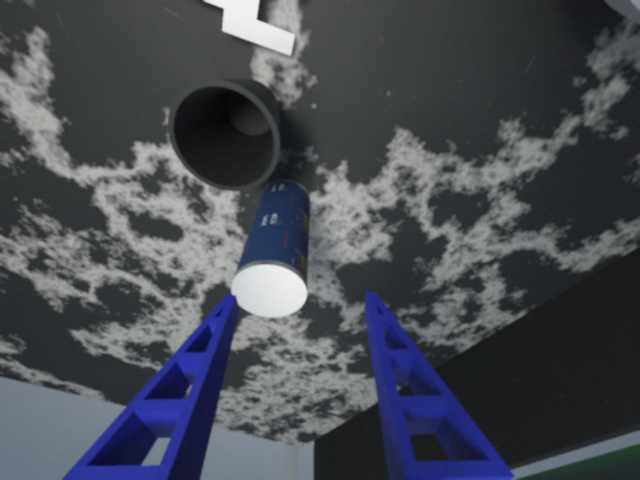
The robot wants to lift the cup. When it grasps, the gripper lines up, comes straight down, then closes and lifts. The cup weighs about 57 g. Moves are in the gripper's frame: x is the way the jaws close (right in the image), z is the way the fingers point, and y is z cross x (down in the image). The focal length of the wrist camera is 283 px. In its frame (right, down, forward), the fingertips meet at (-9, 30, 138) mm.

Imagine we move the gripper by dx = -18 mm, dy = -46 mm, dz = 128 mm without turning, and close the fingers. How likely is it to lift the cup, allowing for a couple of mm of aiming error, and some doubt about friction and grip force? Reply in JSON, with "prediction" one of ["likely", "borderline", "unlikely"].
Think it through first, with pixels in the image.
Open fingertips: (241, 131) and (323, 129)
Their height above the table: 52 mm
Way in: clear.
The fingers overlap it by 39 mm from their tips.
Width at the pads: 10 mm
Once gripped, the pads press on it about 5° from head-on.
Weight: about 57 g
Center of mass: (241, 122), 31 mm horizontally from the middle of where it's gripped
The pads can hold that.
Answer: {"prediction": "likely"}

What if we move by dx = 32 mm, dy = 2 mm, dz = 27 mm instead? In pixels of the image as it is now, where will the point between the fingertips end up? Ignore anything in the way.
(359, 266)
